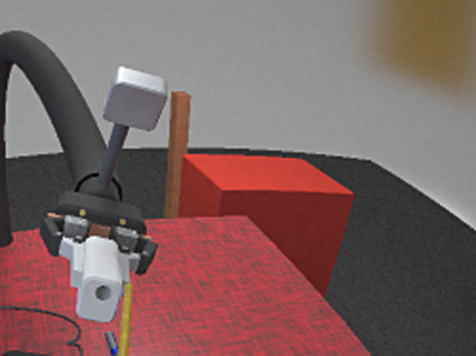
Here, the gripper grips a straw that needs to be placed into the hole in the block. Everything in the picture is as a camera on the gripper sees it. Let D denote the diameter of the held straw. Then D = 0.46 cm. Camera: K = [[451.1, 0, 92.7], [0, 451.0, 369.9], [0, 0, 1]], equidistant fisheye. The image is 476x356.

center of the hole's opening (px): (103, 293)
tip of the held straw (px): (128, 286)
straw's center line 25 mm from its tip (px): (127, 306)
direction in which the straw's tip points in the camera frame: [0.10, -0.58, 0.81]
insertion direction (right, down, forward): [0.01, -0.59, 0.81]
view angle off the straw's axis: 25°
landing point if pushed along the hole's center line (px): (128, 282)
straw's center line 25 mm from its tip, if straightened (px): (132, 306)

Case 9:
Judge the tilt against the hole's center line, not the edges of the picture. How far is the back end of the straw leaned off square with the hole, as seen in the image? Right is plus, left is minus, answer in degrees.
-6°

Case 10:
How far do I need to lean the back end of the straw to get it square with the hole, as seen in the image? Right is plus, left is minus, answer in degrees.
6°

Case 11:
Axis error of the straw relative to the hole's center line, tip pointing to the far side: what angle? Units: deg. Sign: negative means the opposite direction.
1

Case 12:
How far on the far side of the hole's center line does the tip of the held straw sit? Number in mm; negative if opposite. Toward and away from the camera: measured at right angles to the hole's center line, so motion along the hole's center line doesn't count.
-6
